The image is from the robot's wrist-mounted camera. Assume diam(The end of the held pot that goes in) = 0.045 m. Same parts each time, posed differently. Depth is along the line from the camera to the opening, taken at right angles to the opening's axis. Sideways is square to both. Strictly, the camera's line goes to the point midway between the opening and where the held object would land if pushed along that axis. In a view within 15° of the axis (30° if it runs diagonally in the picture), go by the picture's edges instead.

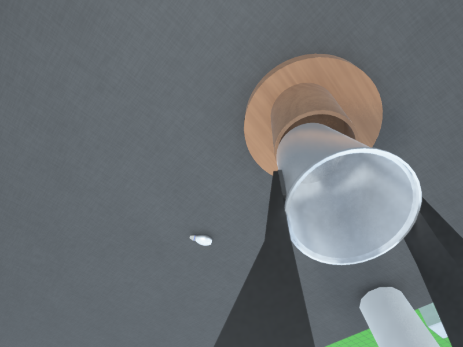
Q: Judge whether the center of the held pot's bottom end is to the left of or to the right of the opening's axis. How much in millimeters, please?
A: 5.6 mm left

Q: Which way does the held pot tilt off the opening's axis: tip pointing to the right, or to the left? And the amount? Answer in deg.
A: 8° left

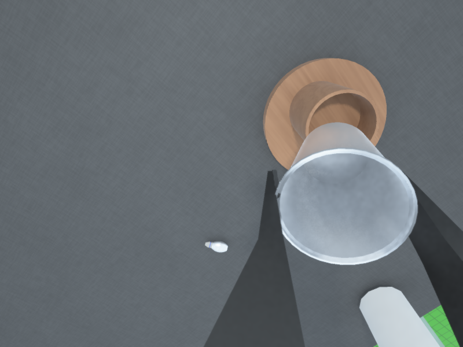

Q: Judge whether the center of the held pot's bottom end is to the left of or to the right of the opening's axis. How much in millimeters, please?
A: 17.0 mm left

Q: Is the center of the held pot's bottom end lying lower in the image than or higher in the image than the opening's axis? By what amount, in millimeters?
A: 9.9 mm lower

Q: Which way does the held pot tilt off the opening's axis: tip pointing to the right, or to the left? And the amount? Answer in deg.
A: 17° right

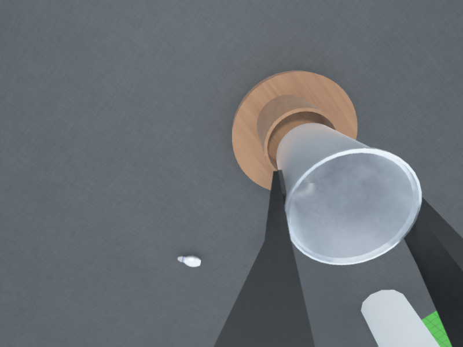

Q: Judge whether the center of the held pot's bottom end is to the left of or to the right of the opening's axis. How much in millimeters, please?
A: 0.0 mm

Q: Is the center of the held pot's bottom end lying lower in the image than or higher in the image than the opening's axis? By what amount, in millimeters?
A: 0.0 mm

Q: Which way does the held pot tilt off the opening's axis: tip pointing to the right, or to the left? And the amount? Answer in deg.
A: 0°

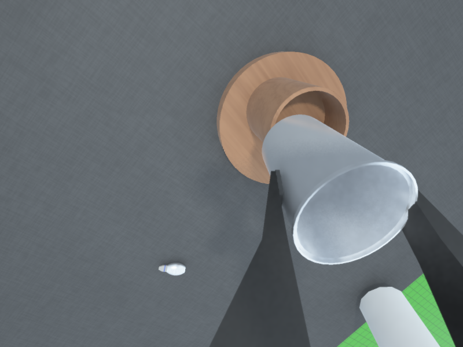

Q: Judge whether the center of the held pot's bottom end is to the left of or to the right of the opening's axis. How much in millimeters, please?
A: 13.1 mm left

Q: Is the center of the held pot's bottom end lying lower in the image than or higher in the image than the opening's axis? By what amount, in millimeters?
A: 9.2 mm lower

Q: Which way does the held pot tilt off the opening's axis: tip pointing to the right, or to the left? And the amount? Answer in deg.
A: 0°

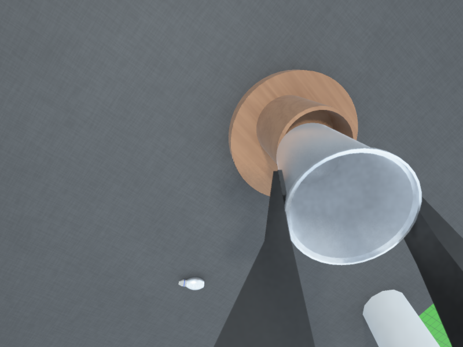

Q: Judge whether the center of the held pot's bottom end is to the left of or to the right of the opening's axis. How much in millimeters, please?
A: 7.2 mm left

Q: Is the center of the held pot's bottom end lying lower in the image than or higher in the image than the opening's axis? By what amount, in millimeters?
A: 3.8 mm lower

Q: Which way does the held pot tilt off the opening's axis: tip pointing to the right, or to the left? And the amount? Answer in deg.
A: 8° right

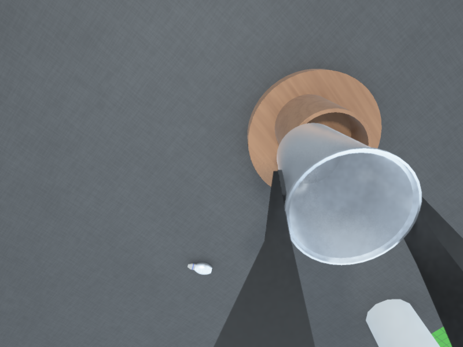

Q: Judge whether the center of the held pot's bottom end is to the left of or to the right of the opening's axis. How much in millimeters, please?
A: 14.9 mm left

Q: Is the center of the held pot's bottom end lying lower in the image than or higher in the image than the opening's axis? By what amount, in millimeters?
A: 2.5 mm lower

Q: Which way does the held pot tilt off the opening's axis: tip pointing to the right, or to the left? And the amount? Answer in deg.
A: 0°

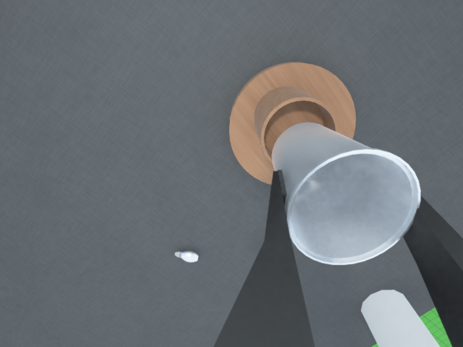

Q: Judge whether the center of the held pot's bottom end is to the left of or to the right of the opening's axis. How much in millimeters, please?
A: 0.4 mm left

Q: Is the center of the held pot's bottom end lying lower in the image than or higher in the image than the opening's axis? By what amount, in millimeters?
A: 7.1 mm lower

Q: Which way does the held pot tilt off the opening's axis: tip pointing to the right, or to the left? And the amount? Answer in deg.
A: 3° left

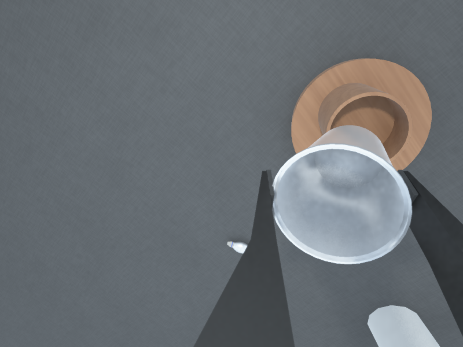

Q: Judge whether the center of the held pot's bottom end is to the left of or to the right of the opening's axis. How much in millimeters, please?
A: 16.0 mm left

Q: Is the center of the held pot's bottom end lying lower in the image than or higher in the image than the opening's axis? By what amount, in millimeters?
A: 12.2 mm lower

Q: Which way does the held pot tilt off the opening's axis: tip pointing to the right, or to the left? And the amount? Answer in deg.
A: 14° right
